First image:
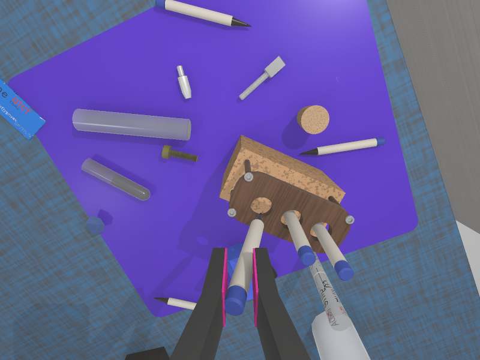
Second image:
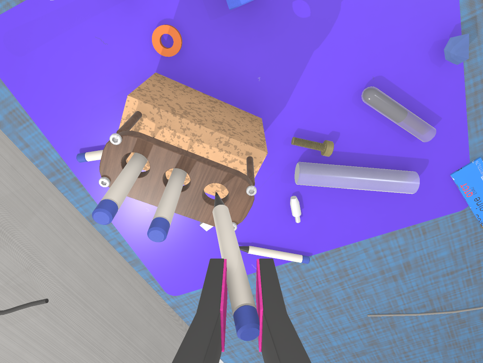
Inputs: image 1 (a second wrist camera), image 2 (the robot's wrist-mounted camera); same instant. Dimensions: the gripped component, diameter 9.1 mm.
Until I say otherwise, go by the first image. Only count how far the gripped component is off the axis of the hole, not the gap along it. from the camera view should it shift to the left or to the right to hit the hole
to the right
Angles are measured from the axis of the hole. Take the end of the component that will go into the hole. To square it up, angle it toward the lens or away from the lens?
Toward the lens
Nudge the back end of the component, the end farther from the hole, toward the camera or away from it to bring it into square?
Away from it
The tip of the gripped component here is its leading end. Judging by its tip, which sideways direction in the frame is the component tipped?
Right
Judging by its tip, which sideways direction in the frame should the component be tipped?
Left
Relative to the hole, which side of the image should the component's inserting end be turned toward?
Left
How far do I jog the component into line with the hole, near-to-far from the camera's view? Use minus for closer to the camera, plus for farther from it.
-3.1 mm
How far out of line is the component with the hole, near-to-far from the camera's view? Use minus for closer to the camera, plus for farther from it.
+3.1 mm
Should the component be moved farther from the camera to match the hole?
No
